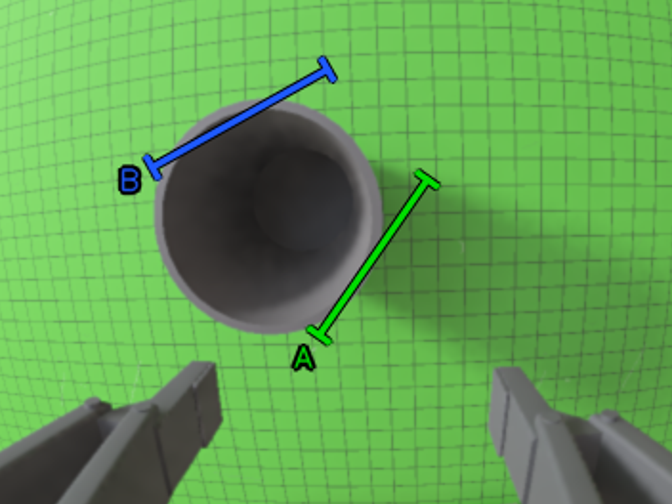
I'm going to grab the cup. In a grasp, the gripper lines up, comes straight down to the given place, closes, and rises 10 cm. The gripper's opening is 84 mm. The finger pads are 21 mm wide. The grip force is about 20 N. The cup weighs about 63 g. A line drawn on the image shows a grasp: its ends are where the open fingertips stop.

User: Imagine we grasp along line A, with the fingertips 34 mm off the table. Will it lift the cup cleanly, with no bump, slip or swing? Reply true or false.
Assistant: false
